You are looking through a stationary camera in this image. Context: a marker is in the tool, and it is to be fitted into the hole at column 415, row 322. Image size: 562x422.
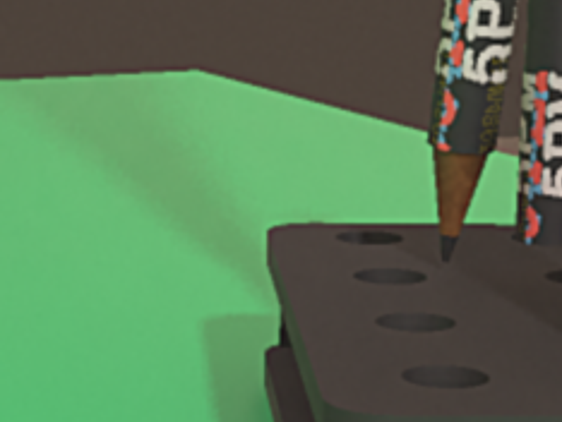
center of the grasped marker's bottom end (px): (445, 261)
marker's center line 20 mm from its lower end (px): (459, 154)
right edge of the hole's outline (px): (456, 323)
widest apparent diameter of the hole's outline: 82 px
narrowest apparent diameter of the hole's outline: 19 px
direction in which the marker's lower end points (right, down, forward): [-0.10, 0.93, 0.36]
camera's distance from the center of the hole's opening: 37.6 cm
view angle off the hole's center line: 77 degrees
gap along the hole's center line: 0.0017 m
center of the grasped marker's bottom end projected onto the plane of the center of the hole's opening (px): (444, 270)

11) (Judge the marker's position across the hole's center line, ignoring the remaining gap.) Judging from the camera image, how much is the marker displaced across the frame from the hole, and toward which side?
4.7 mm toward the right

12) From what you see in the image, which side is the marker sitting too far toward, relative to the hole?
The right

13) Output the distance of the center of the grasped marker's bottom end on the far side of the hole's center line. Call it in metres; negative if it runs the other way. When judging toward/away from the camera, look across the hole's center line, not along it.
0.0416

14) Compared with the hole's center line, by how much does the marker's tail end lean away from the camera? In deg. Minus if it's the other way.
-2
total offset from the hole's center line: 0.0418 m
